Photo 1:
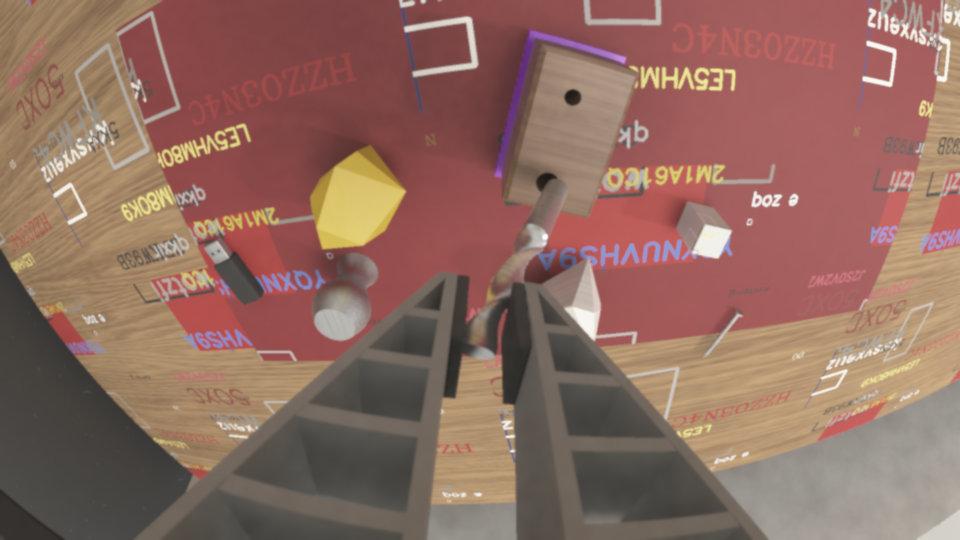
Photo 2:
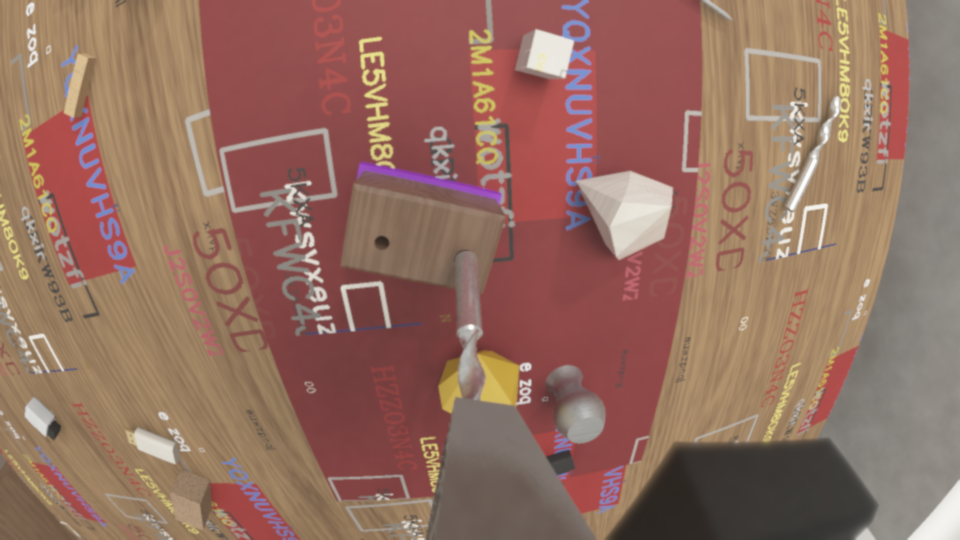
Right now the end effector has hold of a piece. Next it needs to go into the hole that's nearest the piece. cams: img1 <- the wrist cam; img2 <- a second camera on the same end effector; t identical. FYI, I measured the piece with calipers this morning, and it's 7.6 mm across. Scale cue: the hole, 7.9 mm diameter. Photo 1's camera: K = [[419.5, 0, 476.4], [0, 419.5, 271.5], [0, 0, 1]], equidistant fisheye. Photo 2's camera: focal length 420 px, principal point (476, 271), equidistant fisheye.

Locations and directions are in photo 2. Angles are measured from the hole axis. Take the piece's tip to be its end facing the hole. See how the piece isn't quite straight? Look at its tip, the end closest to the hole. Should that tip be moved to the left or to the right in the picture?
Left
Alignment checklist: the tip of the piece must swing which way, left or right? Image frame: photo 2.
left
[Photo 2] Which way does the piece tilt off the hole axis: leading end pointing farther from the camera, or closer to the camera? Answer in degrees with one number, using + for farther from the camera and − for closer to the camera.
-17
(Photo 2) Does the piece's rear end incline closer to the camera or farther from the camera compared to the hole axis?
Farther
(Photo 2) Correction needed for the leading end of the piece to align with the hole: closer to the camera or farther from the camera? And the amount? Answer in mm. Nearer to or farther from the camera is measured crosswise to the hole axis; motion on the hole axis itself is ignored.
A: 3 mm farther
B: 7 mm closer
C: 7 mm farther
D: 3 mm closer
A
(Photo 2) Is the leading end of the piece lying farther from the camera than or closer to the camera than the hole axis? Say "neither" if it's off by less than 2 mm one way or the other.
Closer
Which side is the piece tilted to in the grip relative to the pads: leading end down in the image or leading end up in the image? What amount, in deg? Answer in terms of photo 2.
Up, 18°
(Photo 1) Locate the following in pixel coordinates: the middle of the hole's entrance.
(547, 183)
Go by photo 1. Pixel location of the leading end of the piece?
(557, 188)
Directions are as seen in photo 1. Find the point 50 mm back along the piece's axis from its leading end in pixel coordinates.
(516, 269)
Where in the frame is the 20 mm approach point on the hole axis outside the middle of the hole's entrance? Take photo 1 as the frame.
(554, 211)
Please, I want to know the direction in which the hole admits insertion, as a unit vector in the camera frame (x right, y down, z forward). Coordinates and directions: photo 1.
[0.04, -0.60, 0.80]
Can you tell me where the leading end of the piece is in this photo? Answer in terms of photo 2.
(465, 257)
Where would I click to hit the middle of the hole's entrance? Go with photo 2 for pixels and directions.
(464, 259)
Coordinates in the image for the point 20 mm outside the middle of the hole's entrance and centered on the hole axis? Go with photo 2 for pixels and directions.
(470, 284)
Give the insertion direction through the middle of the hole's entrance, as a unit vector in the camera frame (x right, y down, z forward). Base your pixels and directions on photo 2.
[-0.11, -0.42, 0.90]
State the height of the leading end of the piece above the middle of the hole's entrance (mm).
5 mm
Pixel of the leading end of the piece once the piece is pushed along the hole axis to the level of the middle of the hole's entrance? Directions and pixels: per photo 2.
(464, 252)
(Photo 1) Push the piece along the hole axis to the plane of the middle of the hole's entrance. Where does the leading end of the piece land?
(555, 182)
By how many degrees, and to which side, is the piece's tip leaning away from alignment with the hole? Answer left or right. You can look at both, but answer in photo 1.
16 degrees, right
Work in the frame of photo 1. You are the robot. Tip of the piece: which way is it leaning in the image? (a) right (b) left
a
